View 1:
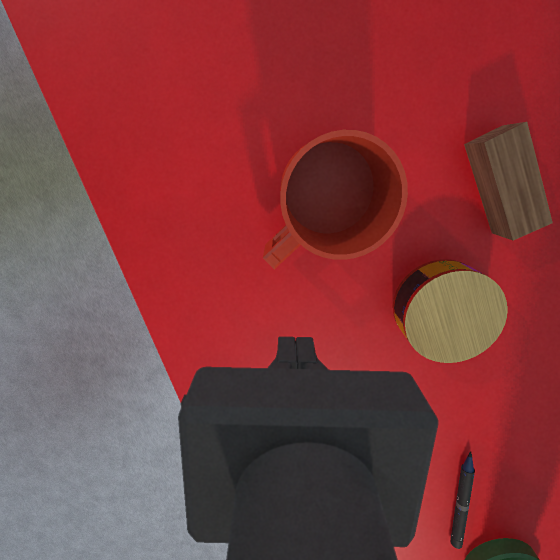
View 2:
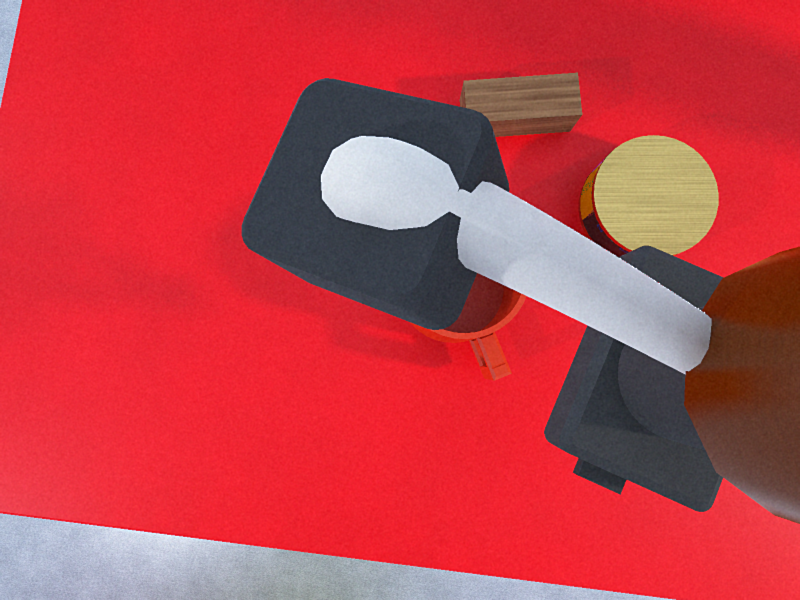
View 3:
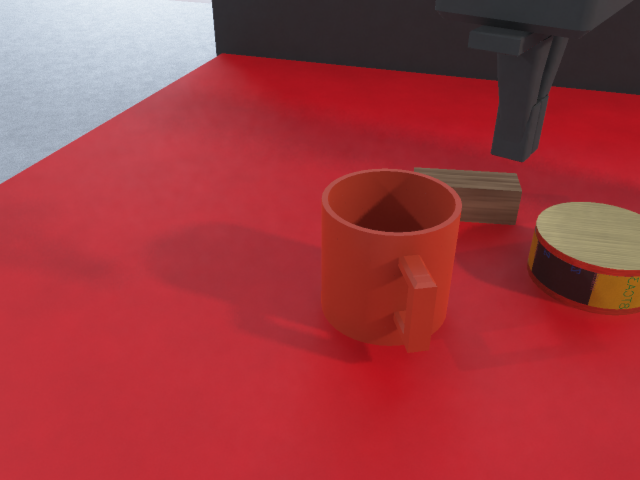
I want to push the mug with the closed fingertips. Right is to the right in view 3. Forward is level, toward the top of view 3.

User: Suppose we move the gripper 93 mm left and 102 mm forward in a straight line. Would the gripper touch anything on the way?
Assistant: No.
